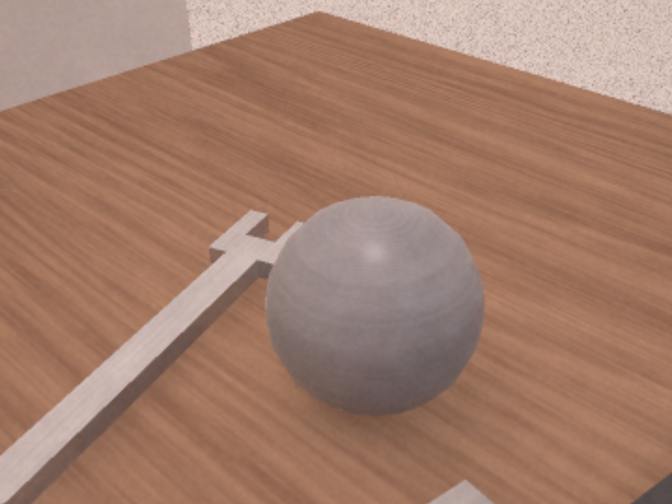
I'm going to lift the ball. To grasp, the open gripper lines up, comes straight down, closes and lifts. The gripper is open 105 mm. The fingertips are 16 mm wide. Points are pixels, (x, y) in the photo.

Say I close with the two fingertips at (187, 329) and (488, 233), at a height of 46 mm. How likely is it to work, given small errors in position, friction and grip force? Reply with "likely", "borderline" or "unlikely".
borderline
